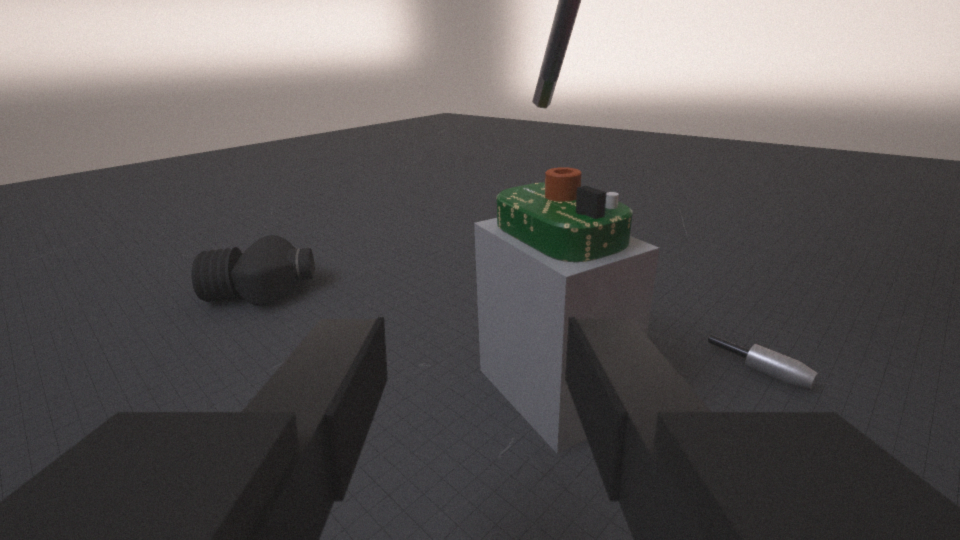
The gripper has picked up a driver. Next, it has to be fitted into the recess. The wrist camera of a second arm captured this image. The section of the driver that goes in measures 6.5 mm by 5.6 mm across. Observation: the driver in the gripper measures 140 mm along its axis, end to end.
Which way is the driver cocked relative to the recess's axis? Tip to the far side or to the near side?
far side

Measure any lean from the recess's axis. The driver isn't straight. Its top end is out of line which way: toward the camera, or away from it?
toward

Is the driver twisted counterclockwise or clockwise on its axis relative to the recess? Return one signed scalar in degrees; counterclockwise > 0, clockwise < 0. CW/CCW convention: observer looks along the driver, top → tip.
+3

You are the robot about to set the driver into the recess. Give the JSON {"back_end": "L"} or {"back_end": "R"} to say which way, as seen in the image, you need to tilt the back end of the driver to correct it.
{"back_end": "L"}

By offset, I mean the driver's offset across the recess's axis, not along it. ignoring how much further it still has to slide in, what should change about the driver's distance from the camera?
make it closer

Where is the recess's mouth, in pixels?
(563, 171)

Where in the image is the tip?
(540, 104)

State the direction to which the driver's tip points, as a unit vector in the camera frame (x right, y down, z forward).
[-0.15, 0.64, 0.76]

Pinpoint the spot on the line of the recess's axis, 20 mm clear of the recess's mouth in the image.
(566, 110)

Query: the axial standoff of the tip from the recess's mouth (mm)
21 mm

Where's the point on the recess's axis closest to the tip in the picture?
(566, 107)

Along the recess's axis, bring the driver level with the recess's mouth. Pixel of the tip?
(539, 163)
